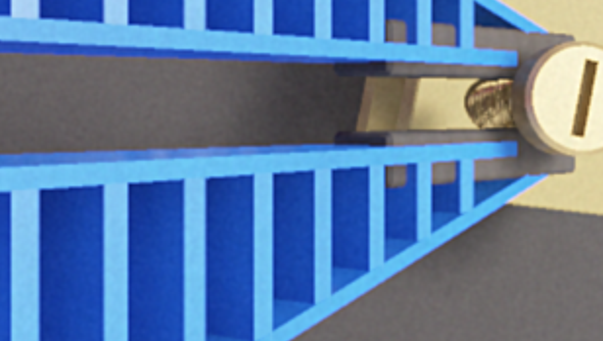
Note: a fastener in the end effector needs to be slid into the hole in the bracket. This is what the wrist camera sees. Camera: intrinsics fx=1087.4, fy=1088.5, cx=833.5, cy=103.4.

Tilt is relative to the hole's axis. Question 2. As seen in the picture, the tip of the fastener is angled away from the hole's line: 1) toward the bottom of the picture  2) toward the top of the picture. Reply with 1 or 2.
1
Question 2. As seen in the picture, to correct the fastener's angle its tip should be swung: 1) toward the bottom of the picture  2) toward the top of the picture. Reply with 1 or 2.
2
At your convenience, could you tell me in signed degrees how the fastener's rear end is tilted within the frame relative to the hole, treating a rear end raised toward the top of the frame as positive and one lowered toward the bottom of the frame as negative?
+6°
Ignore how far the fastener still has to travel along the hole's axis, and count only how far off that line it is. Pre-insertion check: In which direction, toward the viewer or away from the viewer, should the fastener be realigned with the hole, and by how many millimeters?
Away from the viewer, 3 mm
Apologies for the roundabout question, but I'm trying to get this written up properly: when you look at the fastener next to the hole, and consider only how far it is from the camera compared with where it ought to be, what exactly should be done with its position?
Move it farther from the camera
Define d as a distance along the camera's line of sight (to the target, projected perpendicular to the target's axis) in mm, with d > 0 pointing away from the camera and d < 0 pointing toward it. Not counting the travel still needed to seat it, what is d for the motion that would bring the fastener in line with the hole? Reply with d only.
3
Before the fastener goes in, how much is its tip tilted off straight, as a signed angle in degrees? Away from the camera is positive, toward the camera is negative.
+5°
